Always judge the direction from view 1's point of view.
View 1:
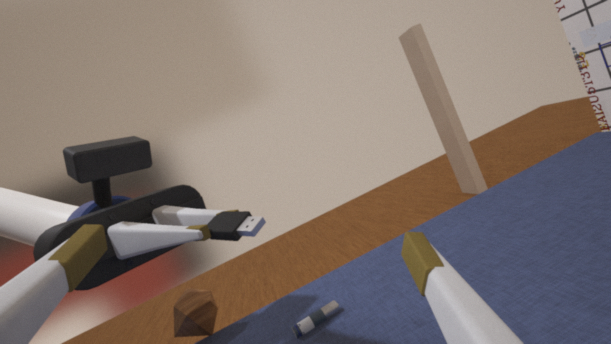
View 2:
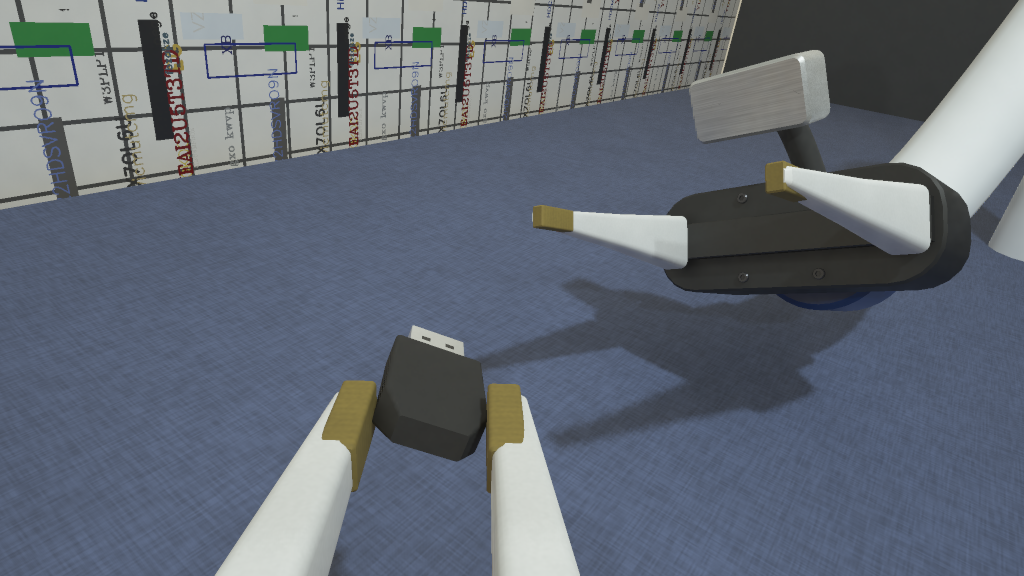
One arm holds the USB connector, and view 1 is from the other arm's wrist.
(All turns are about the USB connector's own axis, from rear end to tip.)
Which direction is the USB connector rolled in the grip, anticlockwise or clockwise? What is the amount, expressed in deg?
Anticlockwise, 19.7 degrees
